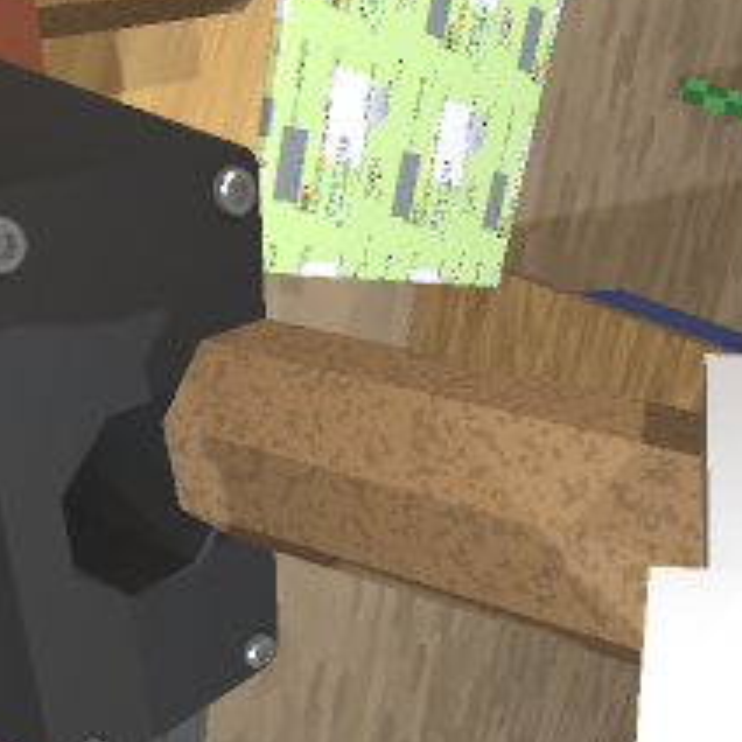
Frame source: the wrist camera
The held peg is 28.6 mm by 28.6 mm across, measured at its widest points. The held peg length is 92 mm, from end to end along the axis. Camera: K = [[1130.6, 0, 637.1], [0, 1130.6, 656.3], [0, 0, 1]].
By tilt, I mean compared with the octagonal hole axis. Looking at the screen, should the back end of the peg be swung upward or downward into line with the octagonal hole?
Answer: downward

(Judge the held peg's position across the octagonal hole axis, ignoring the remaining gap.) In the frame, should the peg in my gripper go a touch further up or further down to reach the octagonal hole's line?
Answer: down

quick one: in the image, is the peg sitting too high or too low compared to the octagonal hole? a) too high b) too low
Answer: a

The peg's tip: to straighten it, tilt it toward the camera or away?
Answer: Toward, by 5°.

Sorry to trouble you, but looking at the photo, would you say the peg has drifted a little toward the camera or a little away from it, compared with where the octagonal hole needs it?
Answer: toward

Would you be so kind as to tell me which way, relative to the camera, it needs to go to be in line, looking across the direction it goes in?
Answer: Away from the camera

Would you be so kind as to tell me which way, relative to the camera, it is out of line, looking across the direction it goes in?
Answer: Toward the camera
